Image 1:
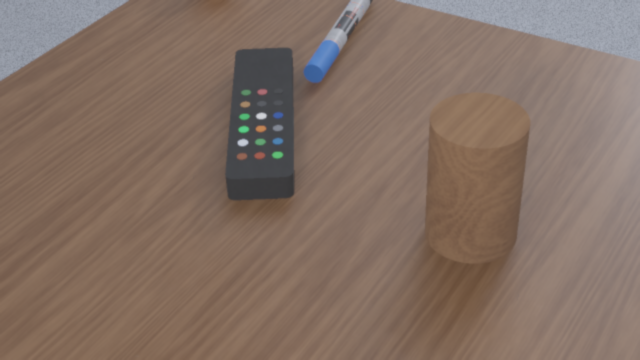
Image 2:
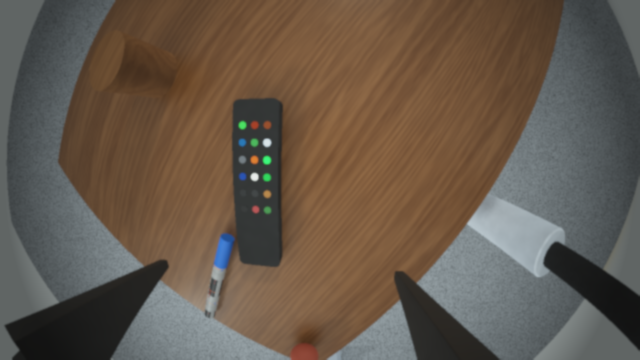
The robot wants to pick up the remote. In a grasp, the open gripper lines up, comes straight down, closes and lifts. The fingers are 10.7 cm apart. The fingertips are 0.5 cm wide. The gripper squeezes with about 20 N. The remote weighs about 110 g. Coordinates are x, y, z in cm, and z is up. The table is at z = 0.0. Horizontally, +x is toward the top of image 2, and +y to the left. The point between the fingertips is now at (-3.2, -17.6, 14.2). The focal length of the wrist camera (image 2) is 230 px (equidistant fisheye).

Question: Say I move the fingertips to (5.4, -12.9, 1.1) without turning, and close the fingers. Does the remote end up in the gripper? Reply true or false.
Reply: true

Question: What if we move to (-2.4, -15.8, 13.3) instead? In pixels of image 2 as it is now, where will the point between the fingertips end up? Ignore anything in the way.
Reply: (234, 247)

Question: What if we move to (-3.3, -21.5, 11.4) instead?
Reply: (353, 248)

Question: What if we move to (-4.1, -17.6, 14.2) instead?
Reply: (271, 292)

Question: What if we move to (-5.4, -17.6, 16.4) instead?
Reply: (265, 347)
